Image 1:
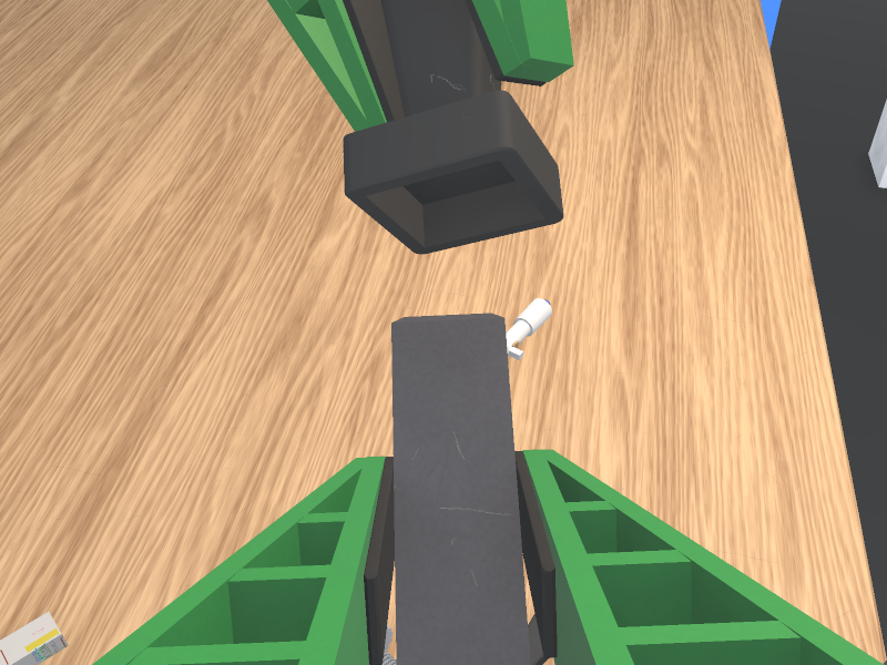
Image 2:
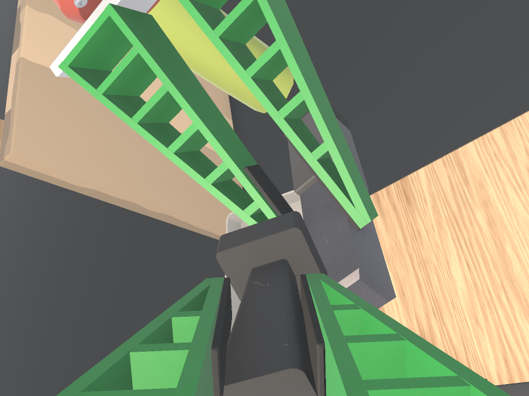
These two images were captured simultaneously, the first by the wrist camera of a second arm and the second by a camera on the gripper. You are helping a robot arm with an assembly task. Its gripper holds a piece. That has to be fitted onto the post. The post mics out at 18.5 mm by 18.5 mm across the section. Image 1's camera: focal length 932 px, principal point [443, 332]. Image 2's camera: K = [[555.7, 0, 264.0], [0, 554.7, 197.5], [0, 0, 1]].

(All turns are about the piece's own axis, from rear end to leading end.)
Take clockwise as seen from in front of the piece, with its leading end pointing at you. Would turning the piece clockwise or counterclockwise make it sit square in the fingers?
counterclockwise

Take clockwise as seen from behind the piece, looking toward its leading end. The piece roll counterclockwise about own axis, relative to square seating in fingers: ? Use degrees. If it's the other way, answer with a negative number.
21

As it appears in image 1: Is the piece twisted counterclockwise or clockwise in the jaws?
clockwise
